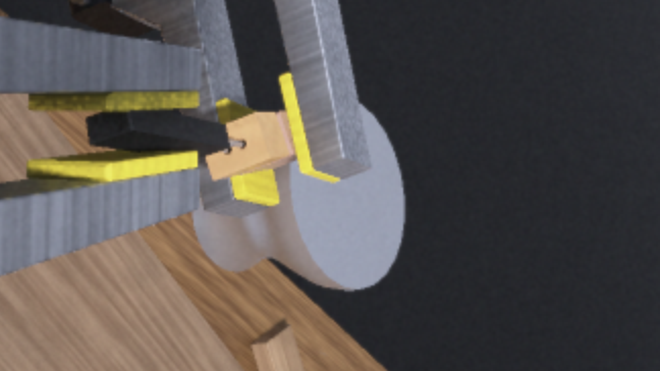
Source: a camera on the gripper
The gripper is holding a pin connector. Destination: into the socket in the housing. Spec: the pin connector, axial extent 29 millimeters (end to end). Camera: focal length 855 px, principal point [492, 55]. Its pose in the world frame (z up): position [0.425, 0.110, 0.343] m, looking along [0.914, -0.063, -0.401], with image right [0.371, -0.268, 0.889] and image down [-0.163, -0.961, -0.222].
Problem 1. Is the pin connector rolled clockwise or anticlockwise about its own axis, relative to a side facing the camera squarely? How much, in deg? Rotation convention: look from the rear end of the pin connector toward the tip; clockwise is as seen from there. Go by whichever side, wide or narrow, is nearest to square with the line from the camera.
Anticlockwise, 26°
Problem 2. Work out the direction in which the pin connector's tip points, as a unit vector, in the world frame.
[0.92, -0.31, -0.23]
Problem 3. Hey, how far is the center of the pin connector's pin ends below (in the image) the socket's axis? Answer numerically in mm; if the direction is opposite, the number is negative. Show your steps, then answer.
Tip at [232, 146], socket at [233, 146]
Gap along the axis ≈ 0.2 mm
Pushed straight in, it lands at [233, 146]
Its miss has a component of 0.1 px toward the bottom of the picture
Scale that way ≈ 6.57 px/mm
Offset = 0.1 / 6.57 = 0.0 mm
Answer: 0.0
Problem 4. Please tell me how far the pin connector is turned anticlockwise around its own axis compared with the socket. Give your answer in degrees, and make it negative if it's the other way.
-3
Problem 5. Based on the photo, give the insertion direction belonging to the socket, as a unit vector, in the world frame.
[0.96, -0.15, -0.25]
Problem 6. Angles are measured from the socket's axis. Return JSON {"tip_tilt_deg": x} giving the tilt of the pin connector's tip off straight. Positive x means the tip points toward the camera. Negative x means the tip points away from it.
{"tip_tilt_deg": 2}
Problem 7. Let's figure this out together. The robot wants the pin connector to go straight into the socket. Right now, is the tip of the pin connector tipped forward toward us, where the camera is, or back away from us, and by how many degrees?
Forward toward us, 2 degrees.
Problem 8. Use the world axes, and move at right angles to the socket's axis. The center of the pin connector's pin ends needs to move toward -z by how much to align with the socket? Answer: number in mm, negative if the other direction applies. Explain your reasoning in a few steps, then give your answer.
Move toward the bottom of the picture ≈ 0.0 mm, along [-0.18, -0.98, -0.08]
Move further from the camera ≈ 0.0 mm, along [-0.23, 0.12, -0.97]
z: 0.0 × -0.08 + 0.0 × -0.97 = 0.0 mm
Answer: 0.0
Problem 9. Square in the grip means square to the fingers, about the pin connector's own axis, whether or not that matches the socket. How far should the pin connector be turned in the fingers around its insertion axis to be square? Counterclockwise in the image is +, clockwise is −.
-18°
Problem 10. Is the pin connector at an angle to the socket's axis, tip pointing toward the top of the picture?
No
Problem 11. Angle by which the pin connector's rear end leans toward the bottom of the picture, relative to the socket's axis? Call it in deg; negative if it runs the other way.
-9
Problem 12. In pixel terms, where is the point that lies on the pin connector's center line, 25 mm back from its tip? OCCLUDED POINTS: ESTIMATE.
[130, 127]
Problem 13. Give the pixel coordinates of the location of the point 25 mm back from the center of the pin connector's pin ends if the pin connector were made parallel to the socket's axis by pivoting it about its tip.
[137, 159]
